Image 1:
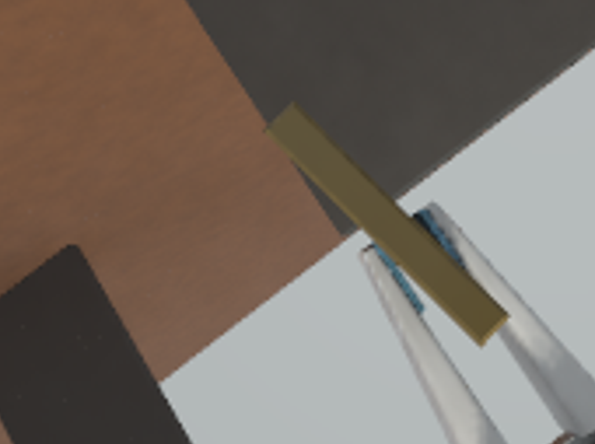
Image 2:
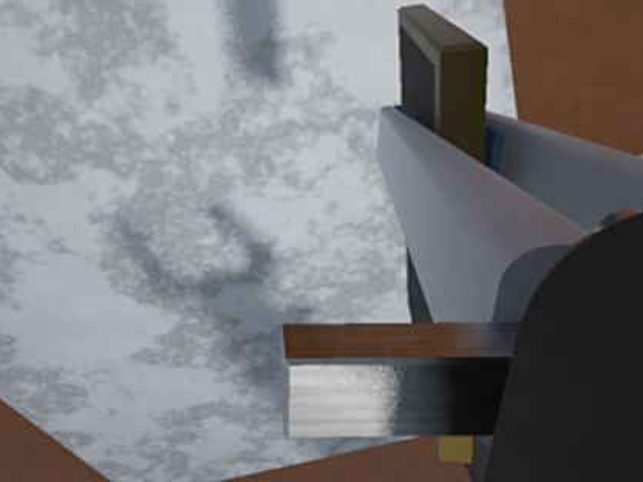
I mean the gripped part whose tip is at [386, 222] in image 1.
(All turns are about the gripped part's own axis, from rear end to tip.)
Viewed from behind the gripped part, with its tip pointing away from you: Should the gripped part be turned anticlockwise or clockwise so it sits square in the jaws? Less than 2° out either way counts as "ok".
anticlockwise
